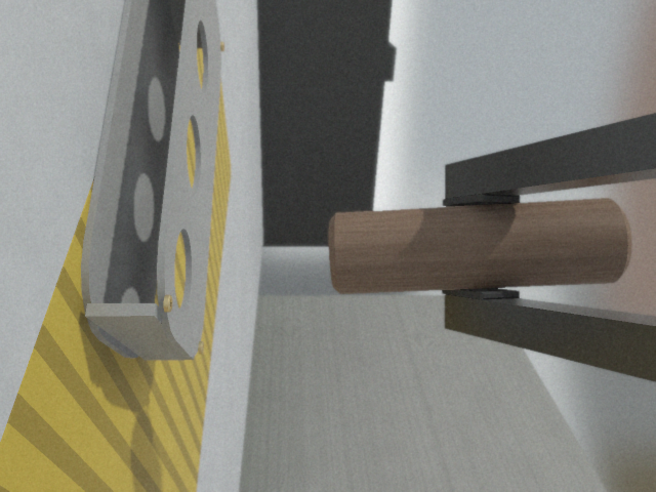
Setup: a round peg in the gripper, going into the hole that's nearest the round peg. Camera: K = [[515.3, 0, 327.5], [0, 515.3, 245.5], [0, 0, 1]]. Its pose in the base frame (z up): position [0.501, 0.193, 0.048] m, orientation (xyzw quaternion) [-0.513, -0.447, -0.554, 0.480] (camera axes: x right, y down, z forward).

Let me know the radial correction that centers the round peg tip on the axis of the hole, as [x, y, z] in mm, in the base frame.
[5.3, 3.8, 0.0]

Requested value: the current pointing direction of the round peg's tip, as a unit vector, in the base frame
[0.08, 0.16, -0.98]

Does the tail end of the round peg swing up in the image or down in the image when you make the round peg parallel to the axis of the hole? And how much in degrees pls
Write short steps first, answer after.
Tip at (332, 253)
50 mm back along its center line: (520, 244)
If it were straight, that would be at (509, 254)
The difference has a component of 8.7 px up in the image
At about 3.67 px/mm, that's 8.7 / 3.67 = 2.4 mm
Its tail end leans asin(2.4 / 50) = 3° that way, so its tip points down in the image
Final answer: 3° down

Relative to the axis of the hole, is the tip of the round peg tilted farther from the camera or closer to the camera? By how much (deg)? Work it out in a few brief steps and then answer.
If it were straight, the round peg would be seen about 95° from end-on
It's seen about 85° from end-on
Its tail end leans 95 - 85 = 10° closer to the camera, so its tip points farther from the camera
Final answer: 10° farther

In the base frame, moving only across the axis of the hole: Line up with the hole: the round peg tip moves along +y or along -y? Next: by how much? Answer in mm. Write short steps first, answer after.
Move down in the image ≈ 4.6 mm, along [0.99, -0.17, 0.00]
Move farther from the camera ≈ 4.7 mm, along [0.17, 0.99, 0.00]
y: 4.6 × -0.17 + 4.7 × 0.99 = 3.9 mm
Final answer: 3.9 mm +y

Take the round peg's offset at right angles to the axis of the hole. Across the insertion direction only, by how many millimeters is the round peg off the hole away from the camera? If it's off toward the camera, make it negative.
-4.7 mm

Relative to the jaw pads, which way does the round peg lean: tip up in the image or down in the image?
Down

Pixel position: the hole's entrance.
(183, 270)

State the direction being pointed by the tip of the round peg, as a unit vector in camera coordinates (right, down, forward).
[-0.99, 0.05, 0.10]

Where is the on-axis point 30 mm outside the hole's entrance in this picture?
(292, 270)

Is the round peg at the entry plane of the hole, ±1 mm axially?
No

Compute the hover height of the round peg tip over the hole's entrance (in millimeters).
40.8

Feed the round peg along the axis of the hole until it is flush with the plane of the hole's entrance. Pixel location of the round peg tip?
(180, 253)
